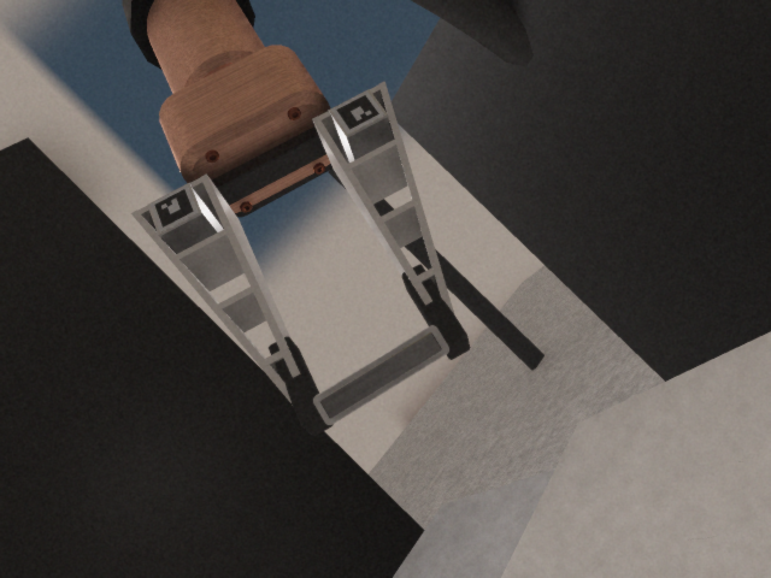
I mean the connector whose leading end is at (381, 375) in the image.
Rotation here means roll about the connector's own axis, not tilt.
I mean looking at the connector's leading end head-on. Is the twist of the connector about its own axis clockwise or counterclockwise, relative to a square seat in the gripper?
Counterclockwise

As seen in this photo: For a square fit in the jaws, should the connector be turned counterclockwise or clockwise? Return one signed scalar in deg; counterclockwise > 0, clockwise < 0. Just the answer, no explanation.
-3

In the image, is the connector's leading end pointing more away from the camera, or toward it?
Toward

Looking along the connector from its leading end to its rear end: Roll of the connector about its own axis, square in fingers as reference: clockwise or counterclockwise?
Counterclockwise
